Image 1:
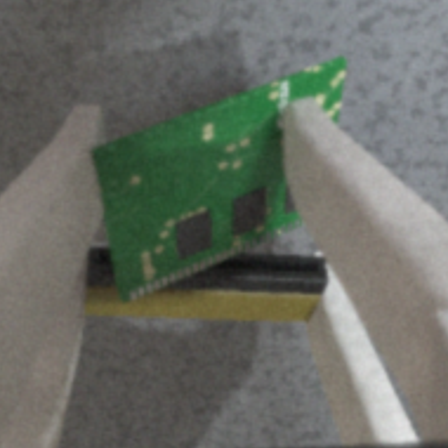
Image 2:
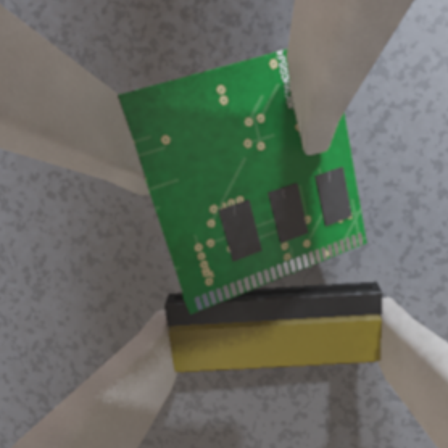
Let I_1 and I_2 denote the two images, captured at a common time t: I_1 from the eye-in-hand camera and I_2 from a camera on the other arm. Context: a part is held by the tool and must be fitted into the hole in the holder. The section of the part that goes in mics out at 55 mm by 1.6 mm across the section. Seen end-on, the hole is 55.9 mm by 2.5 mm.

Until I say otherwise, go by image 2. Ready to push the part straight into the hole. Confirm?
No. Tilt the part's rear end 10 deg right, pivoting on its leading end. Roll it 23 deg clockwise, as seen from its rear end. Move the part 3 mm left and 1 mm away from the camera. Then push it straight in.

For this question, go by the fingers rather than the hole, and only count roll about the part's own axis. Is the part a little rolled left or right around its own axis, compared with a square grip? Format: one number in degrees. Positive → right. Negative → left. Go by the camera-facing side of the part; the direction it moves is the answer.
23
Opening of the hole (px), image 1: (210, 263)
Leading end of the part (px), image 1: (225, 256)
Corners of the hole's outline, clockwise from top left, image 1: (98, 253), (317, 263), (319, 272), (98, 263)
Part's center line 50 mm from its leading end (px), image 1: (224, 123)
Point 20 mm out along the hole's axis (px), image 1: (223, 218)
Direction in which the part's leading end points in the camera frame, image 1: [0.04, 0.72, 0.69]
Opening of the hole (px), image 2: (272, 292)
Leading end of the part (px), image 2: (282, 276)
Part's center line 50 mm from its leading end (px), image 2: (236, 91)
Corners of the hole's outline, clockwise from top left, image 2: (174, 296), (370, 284), (372, 288), (173, 300)
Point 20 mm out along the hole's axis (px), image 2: (268, 225)
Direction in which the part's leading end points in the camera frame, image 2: [0.24, 0.89, 0.38]
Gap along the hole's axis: 5 mm
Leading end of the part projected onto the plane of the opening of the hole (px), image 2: (283, 293)
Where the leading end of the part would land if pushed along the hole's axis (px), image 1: (222, 267)
